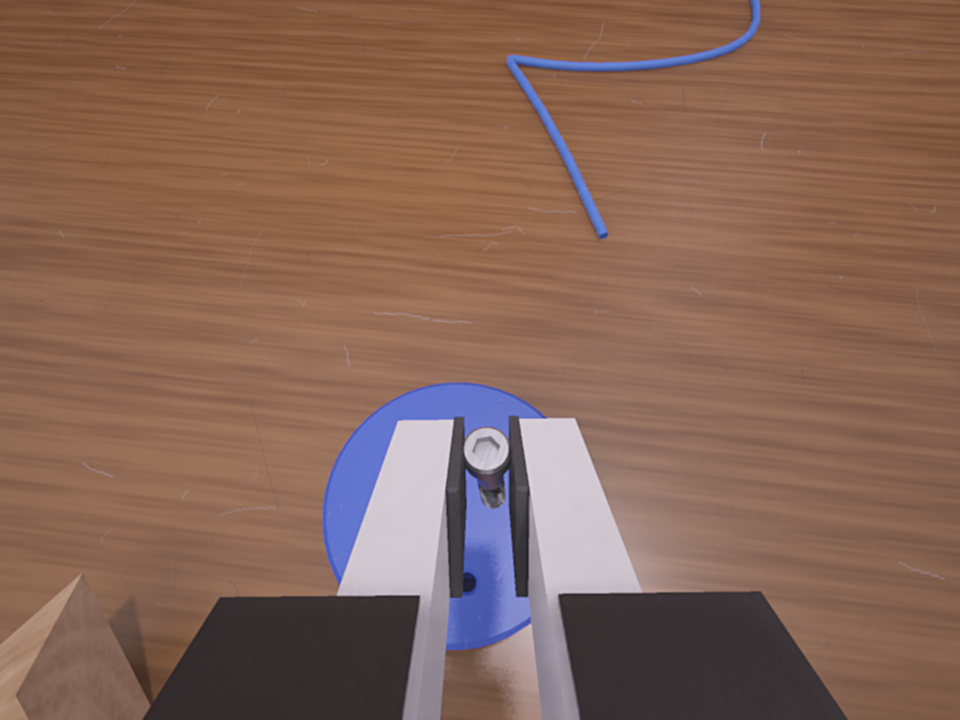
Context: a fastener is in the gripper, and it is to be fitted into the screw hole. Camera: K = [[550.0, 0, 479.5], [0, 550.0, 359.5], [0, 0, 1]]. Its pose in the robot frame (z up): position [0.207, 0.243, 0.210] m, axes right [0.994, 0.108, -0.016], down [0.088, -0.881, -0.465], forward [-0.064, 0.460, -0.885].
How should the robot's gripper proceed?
Swing the fastener's rear end 2.6 deg right, pivoting on its tip. Shift the fastener 8 mm left and 8 mm down in the image. Then slide it straight in.
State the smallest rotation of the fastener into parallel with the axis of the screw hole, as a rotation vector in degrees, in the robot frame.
[1, 3, 0]
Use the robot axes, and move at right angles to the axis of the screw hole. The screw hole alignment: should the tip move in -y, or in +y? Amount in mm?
9 mm -y
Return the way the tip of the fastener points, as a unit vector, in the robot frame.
[0.05, -0.02, -1.00]
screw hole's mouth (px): (466, 581)
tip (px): (493, 497)
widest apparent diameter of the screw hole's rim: 21 px
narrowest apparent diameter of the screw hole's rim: 19 px
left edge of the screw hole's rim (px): (457, 581)
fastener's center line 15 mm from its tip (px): (489, 473)
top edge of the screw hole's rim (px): (467, 571)
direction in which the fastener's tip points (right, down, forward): [0.06, 0.49, 0.87]
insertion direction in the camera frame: [0.02, 0.46, 0.89]
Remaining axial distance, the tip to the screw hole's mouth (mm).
Unclear from nearly end-on: probably 66 to 85 mm. A side view would settle it.
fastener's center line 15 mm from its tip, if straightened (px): (493, 476)
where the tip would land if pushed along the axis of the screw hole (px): (492, 554)
